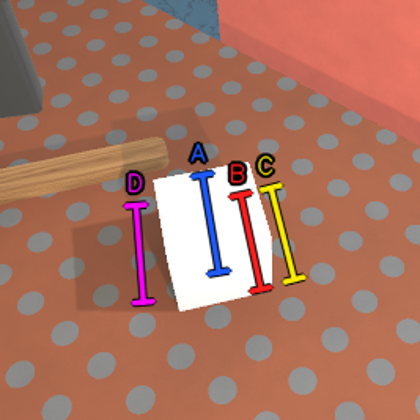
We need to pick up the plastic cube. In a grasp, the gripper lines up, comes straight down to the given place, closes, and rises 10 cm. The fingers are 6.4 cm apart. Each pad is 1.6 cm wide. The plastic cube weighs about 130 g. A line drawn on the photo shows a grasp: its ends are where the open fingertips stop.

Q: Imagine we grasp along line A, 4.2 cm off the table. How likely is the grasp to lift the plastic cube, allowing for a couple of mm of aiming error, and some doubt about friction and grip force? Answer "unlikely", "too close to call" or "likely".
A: likely
